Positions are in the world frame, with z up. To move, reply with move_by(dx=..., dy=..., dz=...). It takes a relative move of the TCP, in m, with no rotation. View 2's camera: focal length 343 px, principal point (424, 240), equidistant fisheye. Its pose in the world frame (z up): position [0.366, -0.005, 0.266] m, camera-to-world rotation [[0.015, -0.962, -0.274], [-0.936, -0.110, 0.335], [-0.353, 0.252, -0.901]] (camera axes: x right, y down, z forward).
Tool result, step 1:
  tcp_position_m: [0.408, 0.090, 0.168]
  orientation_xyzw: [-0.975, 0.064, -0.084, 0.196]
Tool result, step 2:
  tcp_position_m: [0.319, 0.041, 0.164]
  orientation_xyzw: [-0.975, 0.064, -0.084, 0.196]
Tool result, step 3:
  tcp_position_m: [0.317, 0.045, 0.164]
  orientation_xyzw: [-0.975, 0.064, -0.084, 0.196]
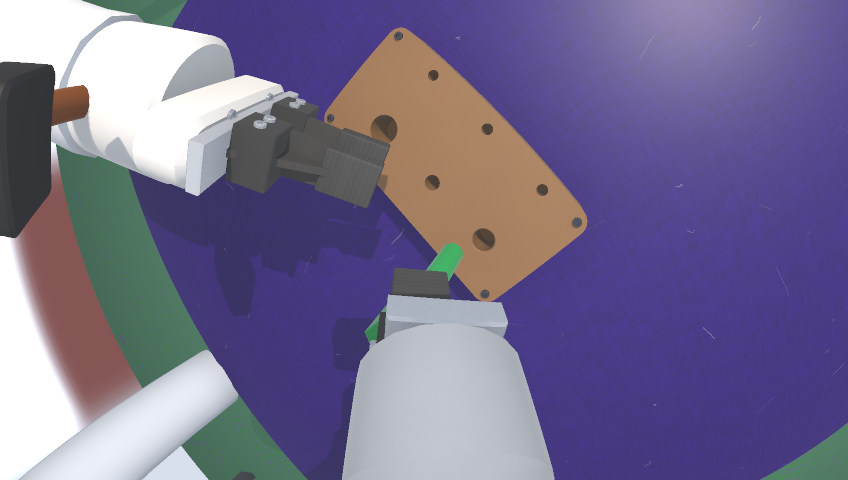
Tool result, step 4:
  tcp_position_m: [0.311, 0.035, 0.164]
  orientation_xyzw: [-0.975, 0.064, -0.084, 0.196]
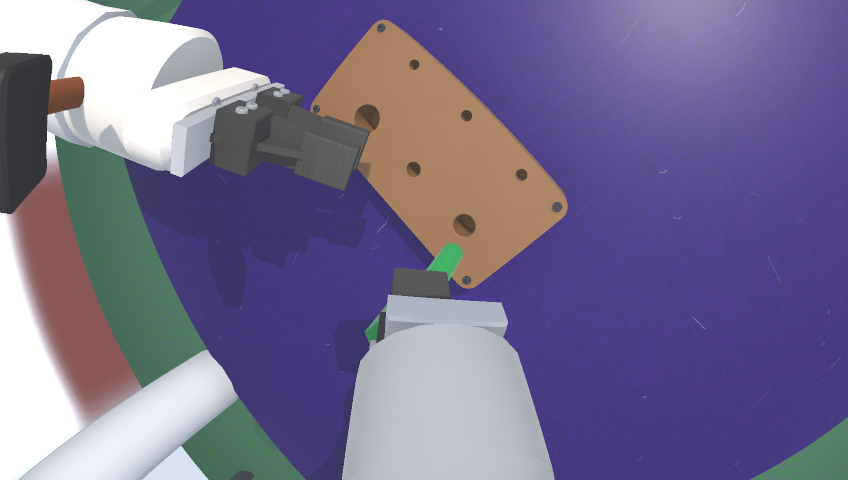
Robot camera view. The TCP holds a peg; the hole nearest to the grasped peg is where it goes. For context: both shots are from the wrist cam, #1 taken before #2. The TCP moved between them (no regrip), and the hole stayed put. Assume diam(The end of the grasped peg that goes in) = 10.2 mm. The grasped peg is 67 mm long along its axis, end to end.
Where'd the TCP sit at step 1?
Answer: [0.408, 0.090, 0.168]
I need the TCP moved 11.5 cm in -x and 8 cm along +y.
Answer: move_by(dx=-0.115, dy=0.080, dz=0.000)
